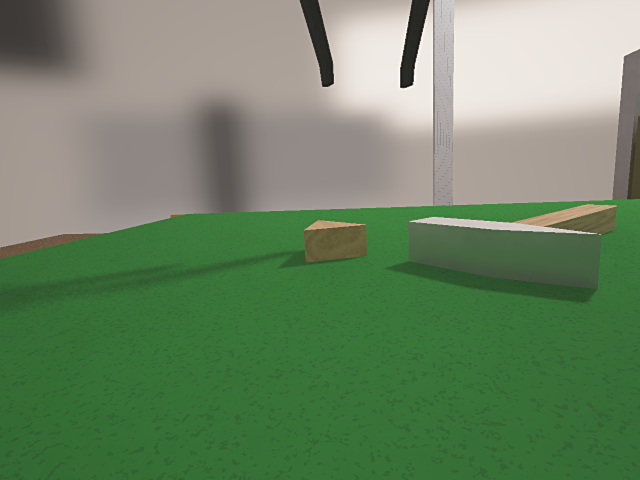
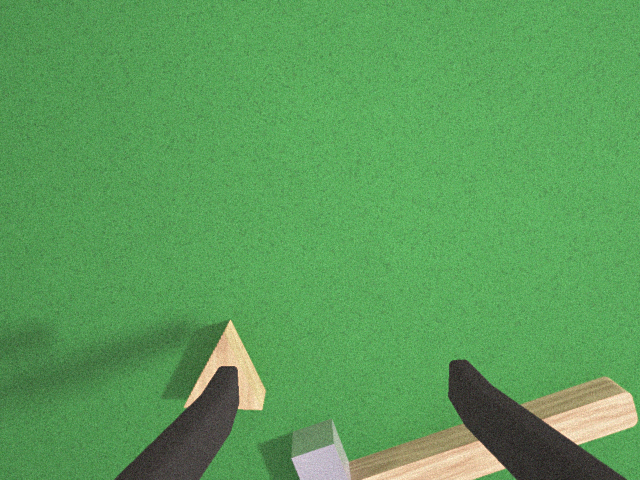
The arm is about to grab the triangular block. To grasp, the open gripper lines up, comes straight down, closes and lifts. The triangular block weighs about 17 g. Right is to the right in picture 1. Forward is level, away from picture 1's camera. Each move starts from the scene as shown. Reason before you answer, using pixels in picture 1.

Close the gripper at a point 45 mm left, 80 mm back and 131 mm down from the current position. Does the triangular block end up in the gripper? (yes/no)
Open fingertips: [282, 249] and [370, 239]
Their height above the table: 9 mm
Way in: clear.
The fingers overlap it by 15 mm from their tips.
Width at the pads: 40 mm
Once gripped, the pads press on it about 25° from head-on.
Weight: about 17 g
Center of mass: [329, 239], 2 mm horizontally from the middle of where it's gripped
The pads can hold that.
Answer: yes

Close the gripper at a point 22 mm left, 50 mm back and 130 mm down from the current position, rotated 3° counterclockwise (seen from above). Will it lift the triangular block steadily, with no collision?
Open fingertips: [314, 238] and [390, 229]
Their height above the table: 11 mm
Way in: a finger hits the triangular block at [314, 225].
Answer: No.
